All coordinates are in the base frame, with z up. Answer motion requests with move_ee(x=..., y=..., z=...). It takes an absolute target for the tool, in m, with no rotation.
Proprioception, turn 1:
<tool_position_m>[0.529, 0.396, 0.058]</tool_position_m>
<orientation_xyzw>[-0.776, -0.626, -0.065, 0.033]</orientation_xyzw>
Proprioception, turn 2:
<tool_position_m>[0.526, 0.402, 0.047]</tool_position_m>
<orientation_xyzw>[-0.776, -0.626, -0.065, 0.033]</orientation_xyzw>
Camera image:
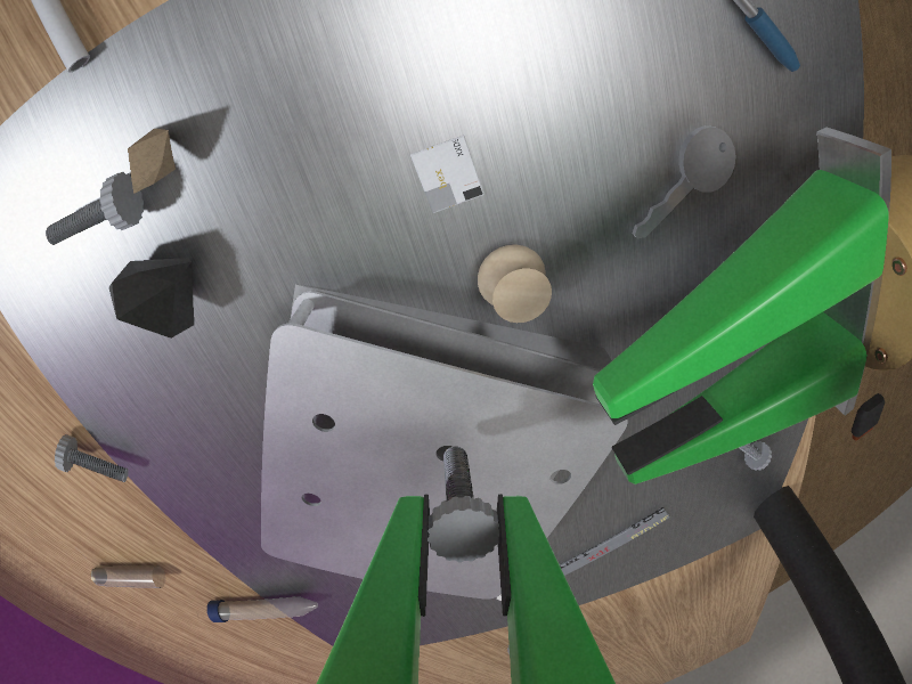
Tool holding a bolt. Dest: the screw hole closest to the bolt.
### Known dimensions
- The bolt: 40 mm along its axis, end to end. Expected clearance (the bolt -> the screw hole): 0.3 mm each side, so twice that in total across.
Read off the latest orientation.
[-0.776, -0.626, -0.065, 0.033]

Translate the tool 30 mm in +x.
move_ee(x=0.556, y=0.402, z=0.047)
